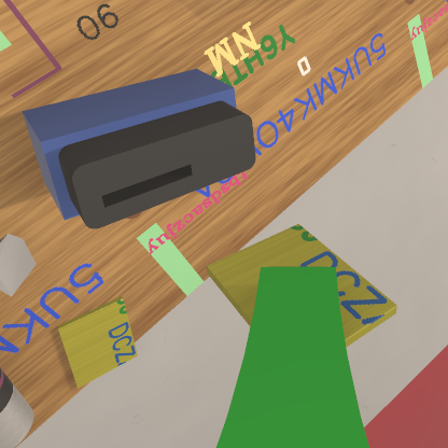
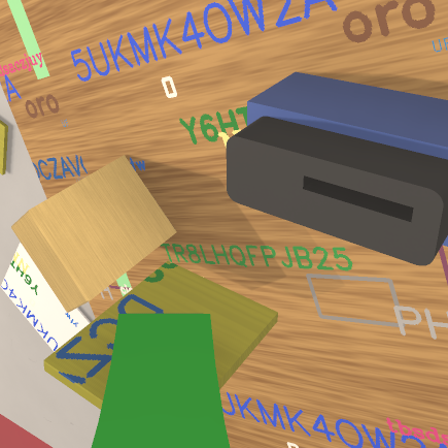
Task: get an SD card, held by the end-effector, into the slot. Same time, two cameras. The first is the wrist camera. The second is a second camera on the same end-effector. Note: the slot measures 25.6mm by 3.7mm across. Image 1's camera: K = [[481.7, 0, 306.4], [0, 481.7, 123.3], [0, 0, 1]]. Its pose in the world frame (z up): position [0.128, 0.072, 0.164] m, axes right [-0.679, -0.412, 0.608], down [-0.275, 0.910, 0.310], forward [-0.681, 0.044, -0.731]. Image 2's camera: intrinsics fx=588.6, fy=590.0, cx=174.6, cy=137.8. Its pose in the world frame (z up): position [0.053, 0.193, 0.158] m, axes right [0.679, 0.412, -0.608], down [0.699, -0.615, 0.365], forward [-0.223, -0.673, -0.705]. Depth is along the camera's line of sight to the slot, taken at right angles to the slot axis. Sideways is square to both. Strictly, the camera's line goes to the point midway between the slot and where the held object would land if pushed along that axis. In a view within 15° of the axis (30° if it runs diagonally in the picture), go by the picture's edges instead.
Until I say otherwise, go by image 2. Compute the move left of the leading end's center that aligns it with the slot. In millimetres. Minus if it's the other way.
-7
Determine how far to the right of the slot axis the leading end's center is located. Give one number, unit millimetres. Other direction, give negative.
-7
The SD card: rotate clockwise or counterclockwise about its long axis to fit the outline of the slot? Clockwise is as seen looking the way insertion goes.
counterclockwise
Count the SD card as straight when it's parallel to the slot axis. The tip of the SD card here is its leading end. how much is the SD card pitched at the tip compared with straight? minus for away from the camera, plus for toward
-1.7°
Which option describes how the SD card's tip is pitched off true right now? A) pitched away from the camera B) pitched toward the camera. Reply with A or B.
A
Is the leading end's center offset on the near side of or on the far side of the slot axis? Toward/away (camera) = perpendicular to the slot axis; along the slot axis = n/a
far side
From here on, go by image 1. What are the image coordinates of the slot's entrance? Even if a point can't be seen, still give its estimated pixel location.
[149, 184]
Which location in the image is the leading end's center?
[255, 246]
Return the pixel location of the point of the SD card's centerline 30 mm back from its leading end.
[342, 334]
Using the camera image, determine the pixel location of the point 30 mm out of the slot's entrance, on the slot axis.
[196, 236]
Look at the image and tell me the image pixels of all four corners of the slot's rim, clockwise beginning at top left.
[101, 196], [190, 164], [192, 175], [104, 207]
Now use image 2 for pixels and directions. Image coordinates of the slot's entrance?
[354, 197]
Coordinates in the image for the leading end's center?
[220, 288]
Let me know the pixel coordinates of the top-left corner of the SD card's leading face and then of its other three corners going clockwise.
[168, 260], [278, 311], [277, 321], [168, 268]
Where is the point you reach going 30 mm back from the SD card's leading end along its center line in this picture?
[108, 395]
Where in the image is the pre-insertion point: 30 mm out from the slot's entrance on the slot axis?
[293, 266]
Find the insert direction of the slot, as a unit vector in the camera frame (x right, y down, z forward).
[0.61, -0.36, 0.71]
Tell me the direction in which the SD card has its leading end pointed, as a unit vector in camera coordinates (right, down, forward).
[0.60, -0.34, 0.72]
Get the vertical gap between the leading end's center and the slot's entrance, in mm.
43 mm
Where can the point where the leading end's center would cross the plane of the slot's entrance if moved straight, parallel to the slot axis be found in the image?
[320, 189]
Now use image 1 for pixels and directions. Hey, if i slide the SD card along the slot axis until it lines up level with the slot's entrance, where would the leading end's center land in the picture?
[176, 173]
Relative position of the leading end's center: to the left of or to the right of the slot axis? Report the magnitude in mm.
right, 8 mm
